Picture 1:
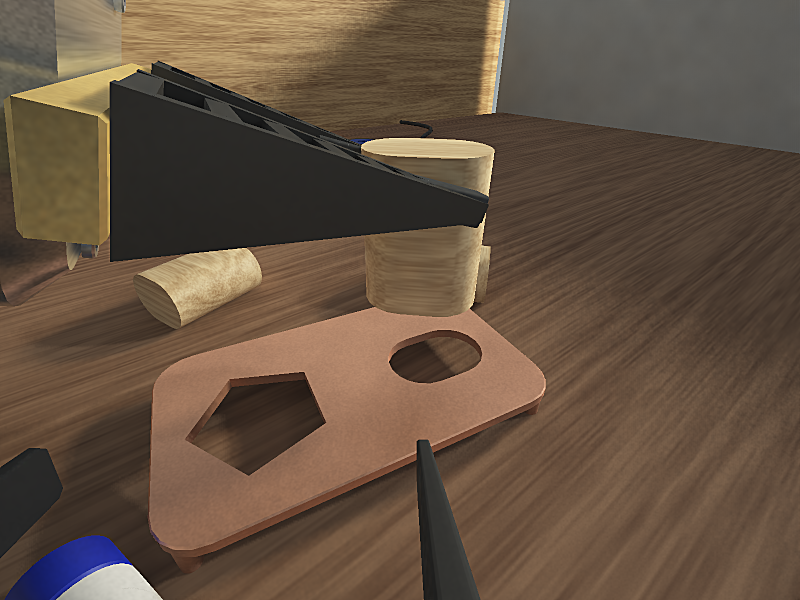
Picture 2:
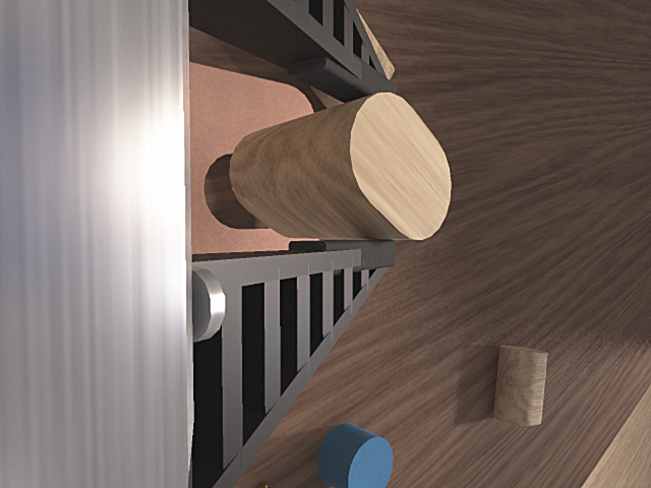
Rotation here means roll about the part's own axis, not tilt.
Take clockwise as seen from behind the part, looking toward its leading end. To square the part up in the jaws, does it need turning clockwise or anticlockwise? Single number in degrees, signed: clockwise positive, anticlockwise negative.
-32
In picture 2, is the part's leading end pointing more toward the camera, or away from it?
Away
